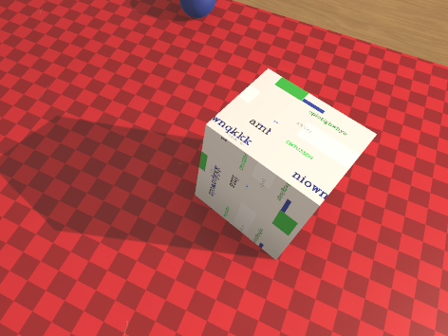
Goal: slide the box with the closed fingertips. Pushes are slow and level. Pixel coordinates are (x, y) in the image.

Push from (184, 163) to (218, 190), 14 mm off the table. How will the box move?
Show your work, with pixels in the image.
In the image, it goes mostly right.
The center of mass is at (272, 168). Projected to the push's height, it's at (262, 188).
The push's line passes below the center of mass.
Pushing right, below the center of mass, turns it counterclockwise.
Answer: It slides, and turns counterclockwise by about 20° (seen from above).
